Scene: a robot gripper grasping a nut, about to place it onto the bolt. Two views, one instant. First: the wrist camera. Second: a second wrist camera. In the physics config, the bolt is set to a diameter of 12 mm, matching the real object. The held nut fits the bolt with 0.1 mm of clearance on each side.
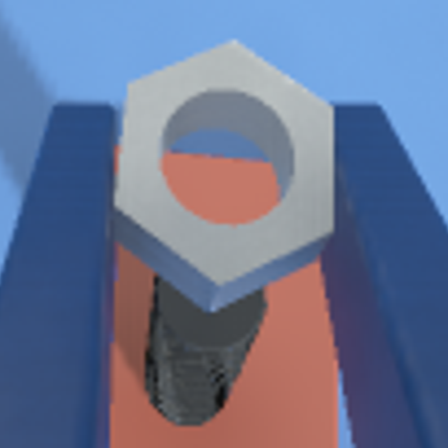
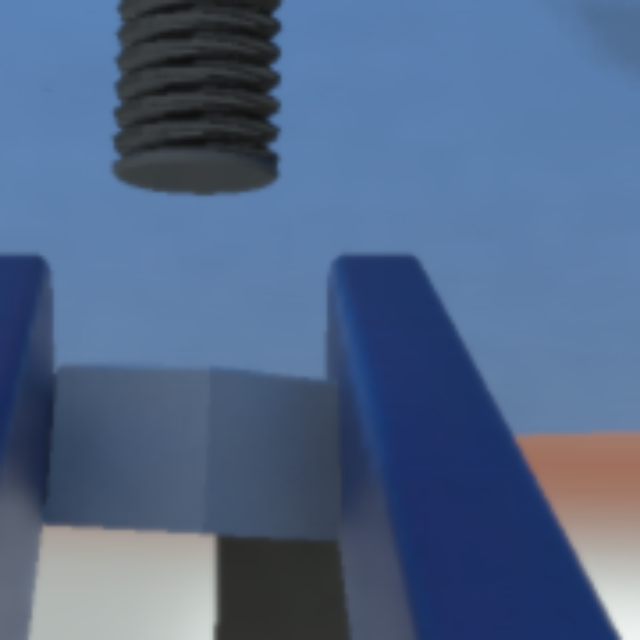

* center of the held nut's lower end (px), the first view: [216, 190]
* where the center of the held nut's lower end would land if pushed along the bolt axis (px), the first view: [207, 230]
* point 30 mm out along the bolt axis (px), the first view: [235, 199]
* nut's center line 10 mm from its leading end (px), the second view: [185, 529]
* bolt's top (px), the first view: [210, 290]
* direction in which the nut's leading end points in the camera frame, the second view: [0.05, -0.95, 0.31]
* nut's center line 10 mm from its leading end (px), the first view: [226, 155]
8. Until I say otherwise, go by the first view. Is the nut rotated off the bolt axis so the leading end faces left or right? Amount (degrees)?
left, 1 degree
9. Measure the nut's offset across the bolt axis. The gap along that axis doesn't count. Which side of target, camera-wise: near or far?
Far.
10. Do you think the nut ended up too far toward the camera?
No
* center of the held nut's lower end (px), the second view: [192, 379]
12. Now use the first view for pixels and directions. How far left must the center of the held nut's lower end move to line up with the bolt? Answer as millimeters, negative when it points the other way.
-1.8
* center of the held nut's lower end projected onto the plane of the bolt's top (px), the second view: [197, 196]
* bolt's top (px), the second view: [195, 178]
